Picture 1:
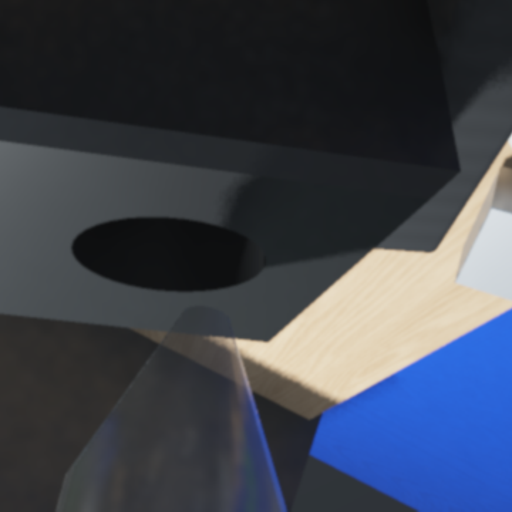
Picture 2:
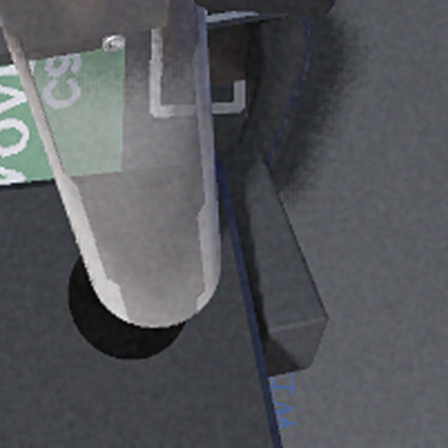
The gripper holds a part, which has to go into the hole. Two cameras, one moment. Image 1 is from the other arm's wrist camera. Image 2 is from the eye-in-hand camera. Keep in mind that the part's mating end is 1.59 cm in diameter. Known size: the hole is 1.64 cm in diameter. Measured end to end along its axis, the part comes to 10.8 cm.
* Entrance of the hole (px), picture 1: (168, 259)
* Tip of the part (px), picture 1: (206, 317)
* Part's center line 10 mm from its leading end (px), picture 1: (185, 439)
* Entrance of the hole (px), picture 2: (128, 293)
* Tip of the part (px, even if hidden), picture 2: (162, 299)
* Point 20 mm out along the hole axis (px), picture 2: (139, 254)
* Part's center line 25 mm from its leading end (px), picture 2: (146, 221)
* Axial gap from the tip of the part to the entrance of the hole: 4 mm
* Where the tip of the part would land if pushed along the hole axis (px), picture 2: (159, 306)
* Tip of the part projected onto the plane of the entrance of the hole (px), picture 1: (208, 272)
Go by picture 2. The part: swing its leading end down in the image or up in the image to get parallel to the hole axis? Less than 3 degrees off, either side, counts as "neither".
Up
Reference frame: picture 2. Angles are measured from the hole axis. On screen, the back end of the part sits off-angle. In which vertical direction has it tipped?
Up
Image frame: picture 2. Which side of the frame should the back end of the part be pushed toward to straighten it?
Right
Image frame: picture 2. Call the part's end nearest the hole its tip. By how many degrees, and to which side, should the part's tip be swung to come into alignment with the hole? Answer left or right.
8.8 degrees, left
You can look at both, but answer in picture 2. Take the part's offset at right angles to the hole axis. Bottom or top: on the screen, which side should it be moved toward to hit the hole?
top
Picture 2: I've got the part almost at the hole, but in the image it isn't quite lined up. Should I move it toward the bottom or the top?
top
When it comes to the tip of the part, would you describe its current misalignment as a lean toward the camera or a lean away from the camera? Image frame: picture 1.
Away
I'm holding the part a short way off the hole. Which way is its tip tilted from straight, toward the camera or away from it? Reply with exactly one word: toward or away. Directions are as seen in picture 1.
away
